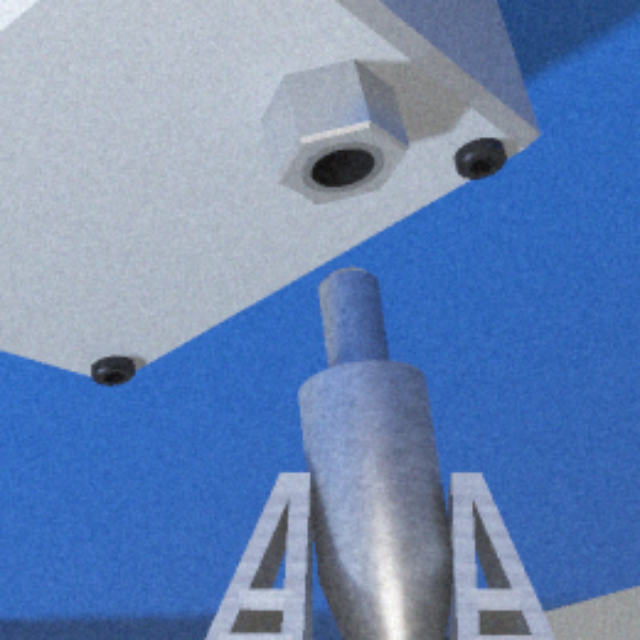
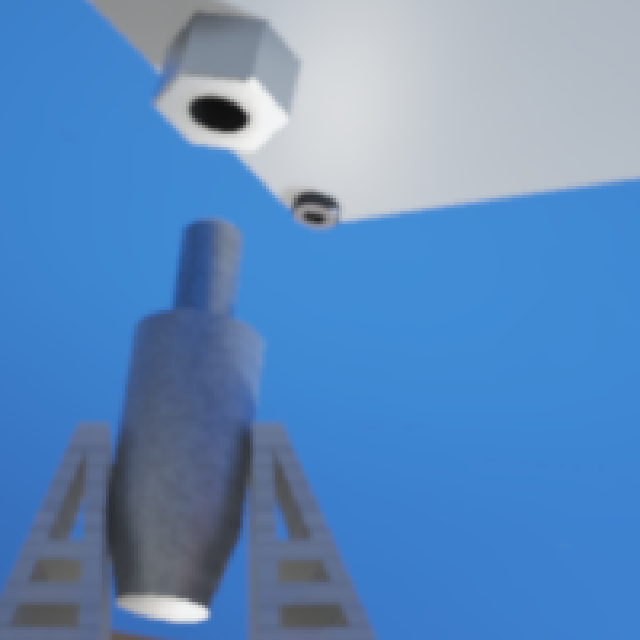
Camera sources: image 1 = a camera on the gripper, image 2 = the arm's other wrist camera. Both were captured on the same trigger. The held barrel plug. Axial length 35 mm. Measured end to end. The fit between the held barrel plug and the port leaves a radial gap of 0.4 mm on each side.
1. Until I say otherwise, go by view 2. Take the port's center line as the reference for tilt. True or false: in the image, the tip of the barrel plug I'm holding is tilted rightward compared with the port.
False

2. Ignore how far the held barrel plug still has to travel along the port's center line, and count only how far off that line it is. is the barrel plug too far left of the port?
no

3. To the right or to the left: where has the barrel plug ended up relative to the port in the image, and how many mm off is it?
To the right, 2.1 mm

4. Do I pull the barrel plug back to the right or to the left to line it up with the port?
left
